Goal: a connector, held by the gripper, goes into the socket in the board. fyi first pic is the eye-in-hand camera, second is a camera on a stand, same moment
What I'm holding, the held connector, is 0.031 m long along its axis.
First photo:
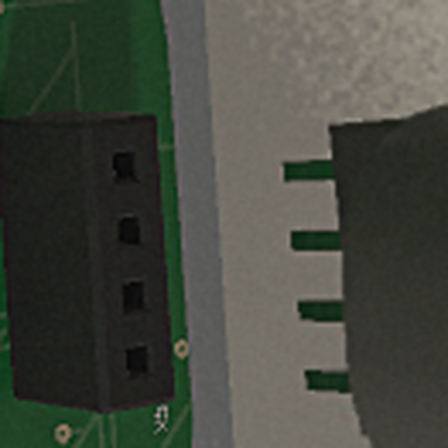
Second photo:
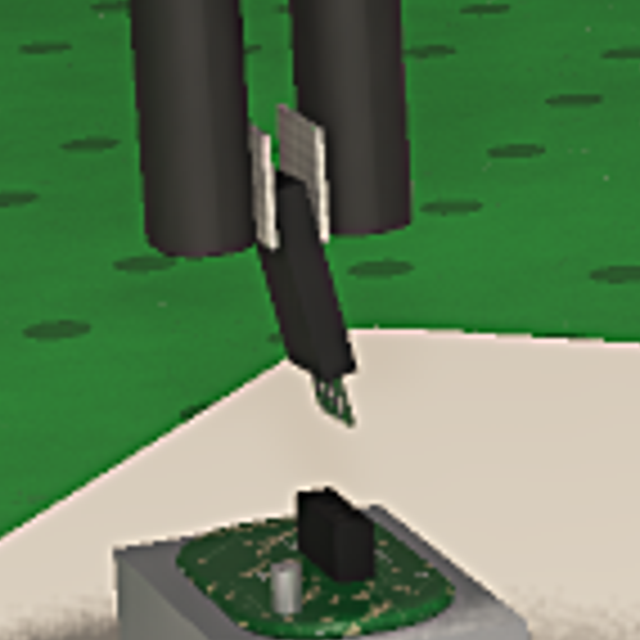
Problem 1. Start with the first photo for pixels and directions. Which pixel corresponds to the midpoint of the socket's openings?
(133, 263)
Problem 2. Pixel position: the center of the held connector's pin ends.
(303, 275)
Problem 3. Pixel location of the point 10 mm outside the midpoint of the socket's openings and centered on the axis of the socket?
(268, 277)
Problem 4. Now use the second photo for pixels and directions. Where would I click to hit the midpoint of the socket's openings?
(333, 505)
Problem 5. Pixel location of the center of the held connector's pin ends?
(337, 417)
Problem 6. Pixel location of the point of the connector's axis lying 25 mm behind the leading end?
(283, 226)
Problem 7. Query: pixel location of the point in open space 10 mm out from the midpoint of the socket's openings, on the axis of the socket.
(328, 428)
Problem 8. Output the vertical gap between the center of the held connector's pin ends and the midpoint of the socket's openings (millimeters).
11.1 mm
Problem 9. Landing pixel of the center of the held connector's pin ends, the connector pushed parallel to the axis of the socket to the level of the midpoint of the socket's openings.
(343, 503)
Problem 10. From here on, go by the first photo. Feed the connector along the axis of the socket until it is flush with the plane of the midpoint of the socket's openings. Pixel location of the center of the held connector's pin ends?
(152, 260)
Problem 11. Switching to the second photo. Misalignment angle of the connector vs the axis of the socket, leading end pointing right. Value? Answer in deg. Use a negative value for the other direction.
11.7
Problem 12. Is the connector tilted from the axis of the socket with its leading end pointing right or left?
right
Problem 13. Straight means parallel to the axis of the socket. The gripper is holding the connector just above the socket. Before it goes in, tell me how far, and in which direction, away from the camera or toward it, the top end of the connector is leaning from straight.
1.6 degrees, away from the camera
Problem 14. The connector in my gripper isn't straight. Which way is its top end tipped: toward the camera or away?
Away from the camera.
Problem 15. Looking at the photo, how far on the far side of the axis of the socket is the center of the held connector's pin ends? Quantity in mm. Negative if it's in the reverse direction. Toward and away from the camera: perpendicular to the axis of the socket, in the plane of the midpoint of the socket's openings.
0.4
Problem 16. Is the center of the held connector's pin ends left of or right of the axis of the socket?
right
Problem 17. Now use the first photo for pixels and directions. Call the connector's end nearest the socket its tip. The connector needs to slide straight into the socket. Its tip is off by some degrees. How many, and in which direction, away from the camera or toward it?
11.5 degrees, away from the camera.
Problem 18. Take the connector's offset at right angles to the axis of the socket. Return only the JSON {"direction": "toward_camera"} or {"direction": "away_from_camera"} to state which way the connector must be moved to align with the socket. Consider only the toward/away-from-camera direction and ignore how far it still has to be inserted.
{"direction": "toward_camera"}
